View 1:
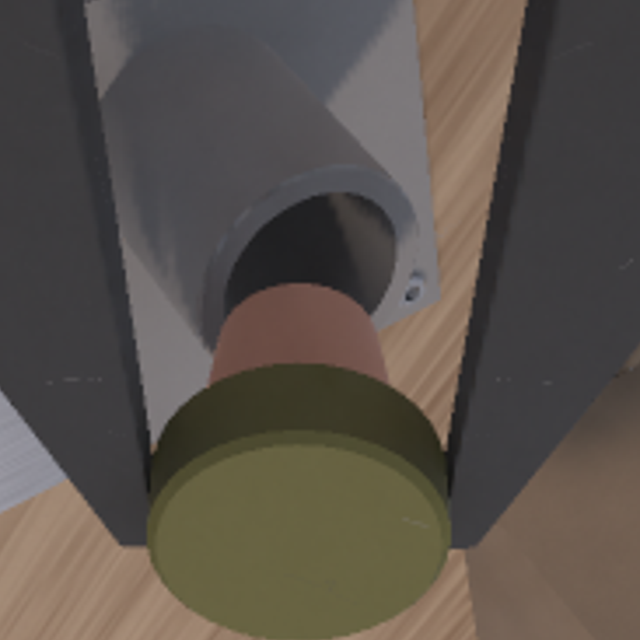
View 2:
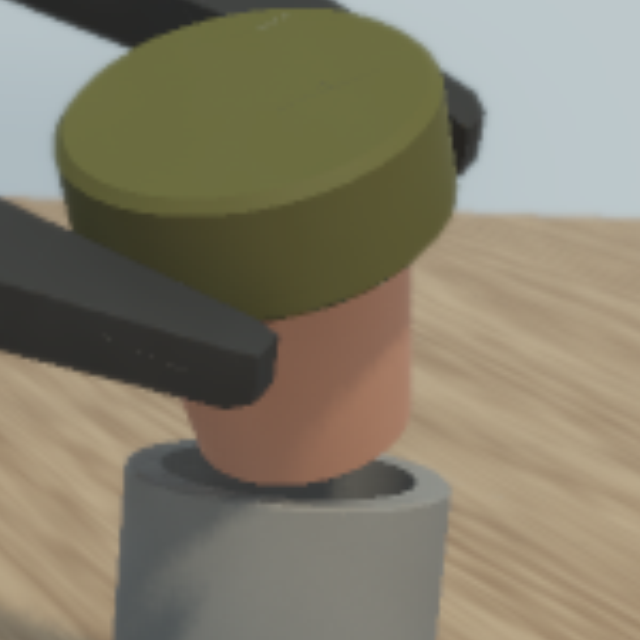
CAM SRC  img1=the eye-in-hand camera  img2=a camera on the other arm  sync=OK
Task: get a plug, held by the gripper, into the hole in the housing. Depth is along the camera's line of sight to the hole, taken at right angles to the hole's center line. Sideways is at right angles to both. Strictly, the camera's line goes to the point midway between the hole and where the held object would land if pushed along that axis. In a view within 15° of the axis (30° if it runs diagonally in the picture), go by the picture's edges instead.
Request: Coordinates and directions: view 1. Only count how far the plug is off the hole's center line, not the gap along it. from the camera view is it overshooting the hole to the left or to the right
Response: to the left

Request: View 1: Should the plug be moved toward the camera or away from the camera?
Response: toward the camera

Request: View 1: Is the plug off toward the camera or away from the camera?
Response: away from the camera

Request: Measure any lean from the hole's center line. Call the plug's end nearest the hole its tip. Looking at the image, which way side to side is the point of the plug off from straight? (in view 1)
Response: Right

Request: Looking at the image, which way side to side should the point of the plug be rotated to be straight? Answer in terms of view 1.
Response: Left
